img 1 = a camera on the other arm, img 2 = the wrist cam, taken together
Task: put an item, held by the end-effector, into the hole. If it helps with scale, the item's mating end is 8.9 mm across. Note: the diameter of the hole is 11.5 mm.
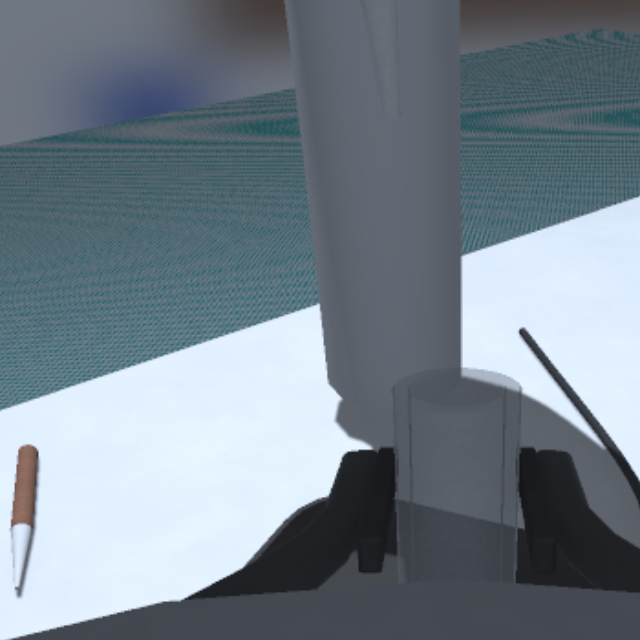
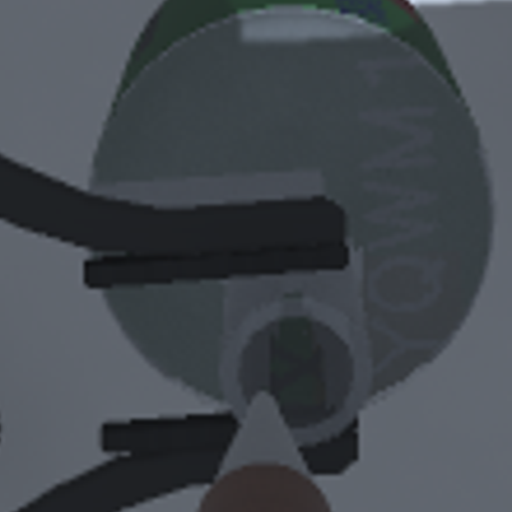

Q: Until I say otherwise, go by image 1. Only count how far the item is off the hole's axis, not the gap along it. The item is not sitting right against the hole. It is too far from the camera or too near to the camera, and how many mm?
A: Too near to the camera, by 2.5 mm.
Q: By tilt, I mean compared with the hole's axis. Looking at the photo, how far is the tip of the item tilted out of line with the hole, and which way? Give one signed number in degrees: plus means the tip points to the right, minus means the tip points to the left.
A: 5°
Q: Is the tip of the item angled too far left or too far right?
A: Too far right
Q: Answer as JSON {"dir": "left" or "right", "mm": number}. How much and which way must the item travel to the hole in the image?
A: {"dir": "right", "mm": 6.6}
